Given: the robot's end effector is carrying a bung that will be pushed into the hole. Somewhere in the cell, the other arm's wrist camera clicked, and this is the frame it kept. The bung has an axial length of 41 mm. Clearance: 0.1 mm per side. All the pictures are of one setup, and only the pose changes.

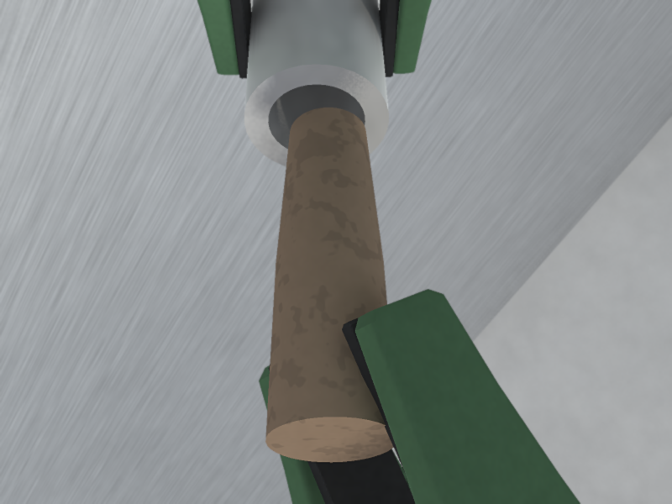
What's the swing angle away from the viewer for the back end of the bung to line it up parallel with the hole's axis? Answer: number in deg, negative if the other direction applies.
-3

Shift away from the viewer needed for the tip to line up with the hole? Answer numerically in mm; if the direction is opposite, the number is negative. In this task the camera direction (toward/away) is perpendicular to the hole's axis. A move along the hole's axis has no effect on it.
-1
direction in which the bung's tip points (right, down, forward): [-0.02, -0.83, 0.55]
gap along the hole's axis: 1 mm

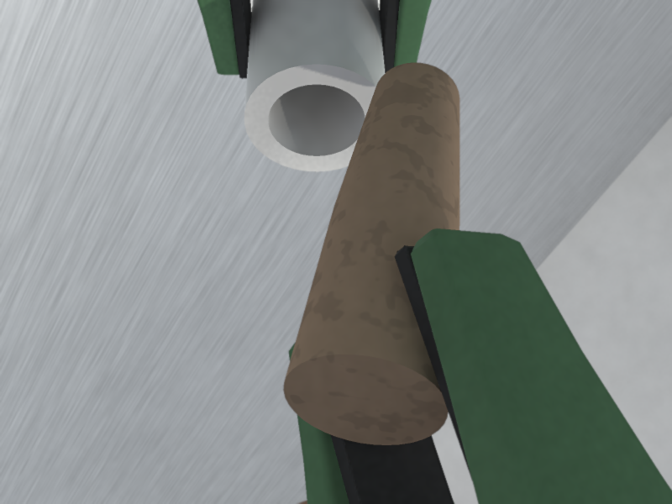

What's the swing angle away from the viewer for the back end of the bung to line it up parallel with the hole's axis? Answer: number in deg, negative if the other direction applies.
+7

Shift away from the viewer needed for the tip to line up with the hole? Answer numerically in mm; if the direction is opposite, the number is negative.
+8
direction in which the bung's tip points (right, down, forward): [0.17, -0.73, 0.66]
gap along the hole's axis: 6 mm

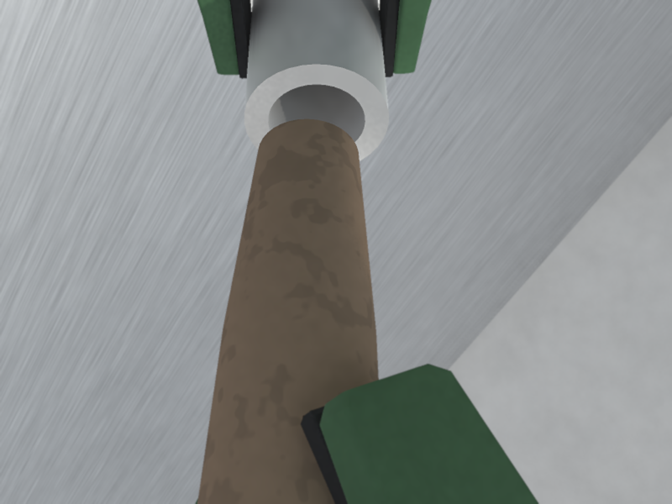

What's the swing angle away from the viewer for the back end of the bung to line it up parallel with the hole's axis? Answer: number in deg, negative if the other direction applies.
+1

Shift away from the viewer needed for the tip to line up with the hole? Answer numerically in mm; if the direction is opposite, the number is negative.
+14
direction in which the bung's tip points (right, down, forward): [0.01, -0.79, 0.62]
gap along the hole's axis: 20 mm

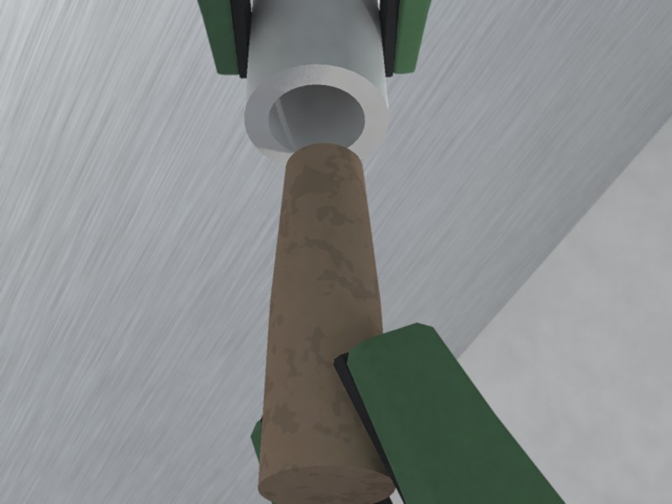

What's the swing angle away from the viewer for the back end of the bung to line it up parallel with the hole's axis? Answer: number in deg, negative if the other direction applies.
-1

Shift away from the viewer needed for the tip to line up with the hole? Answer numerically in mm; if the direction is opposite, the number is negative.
-3
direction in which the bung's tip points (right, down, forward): [-0.02, -0.81, 0.58]
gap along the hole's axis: 6 mm

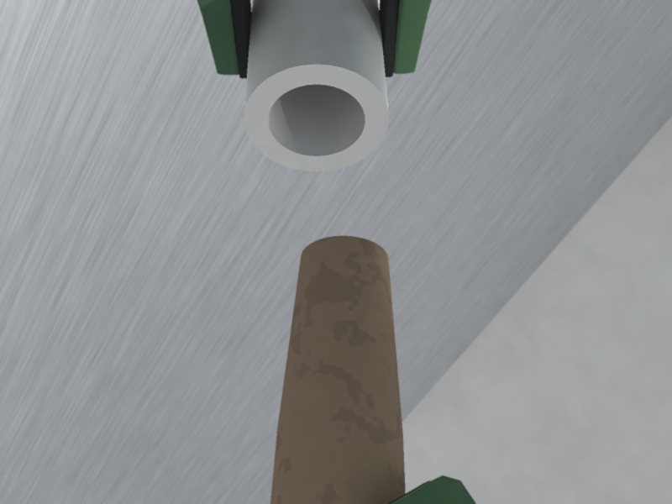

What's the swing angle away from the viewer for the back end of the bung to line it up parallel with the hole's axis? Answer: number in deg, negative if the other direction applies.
-4

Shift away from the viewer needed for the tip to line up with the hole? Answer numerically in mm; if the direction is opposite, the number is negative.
-1
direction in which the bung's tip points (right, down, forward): [0.03, -0.85, 0.53]
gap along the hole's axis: 22 mm

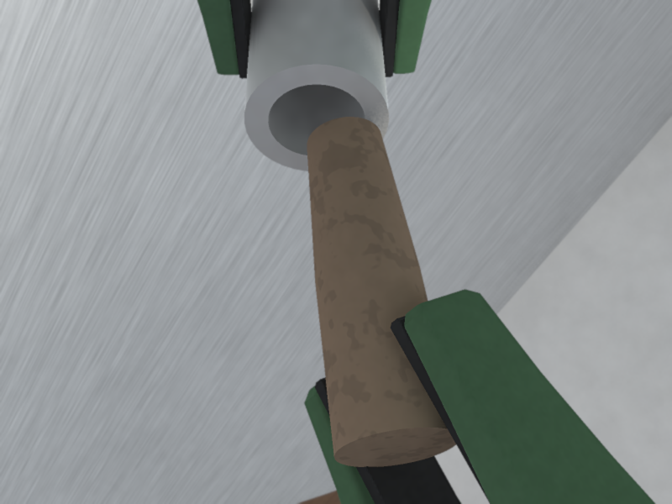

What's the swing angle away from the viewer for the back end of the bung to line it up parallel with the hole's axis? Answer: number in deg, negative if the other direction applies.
-6

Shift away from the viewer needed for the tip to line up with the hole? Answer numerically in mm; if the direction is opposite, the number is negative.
-2
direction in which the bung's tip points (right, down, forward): [-0.13, -0.85, 0.51]
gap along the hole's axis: 1 mm

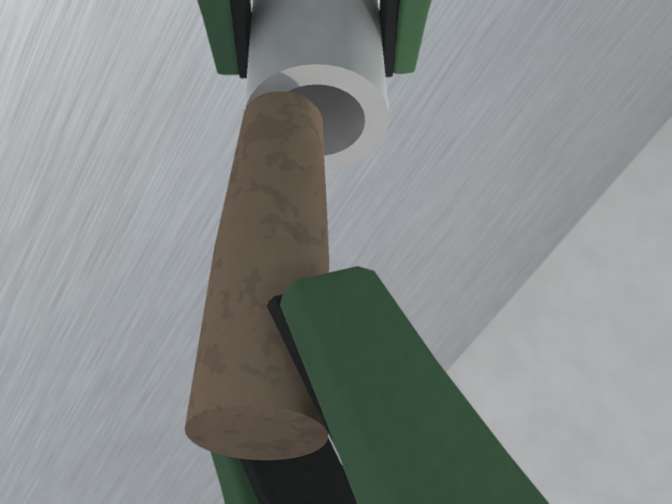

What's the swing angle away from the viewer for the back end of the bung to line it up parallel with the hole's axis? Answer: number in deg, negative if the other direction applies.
-1

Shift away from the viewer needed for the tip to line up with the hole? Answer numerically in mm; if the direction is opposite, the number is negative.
+3
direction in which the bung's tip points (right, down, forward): [0.02, -0.81, 0.58]
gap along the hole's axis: 3 mm

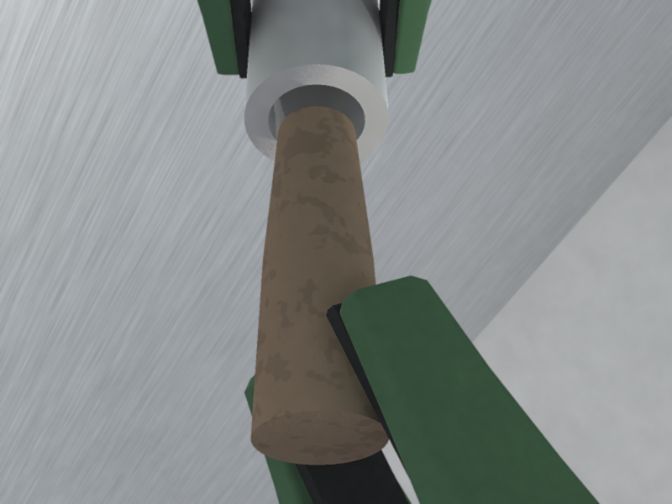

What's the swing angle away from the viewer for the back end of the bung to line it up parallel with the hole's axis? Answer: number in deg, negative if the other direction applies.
0

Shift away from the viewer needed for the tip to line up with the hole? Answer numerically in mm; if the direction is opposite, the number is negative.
0
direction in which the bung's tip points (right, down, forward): [-0.02, -0.80, 0.60]
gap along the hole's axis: 2 mm
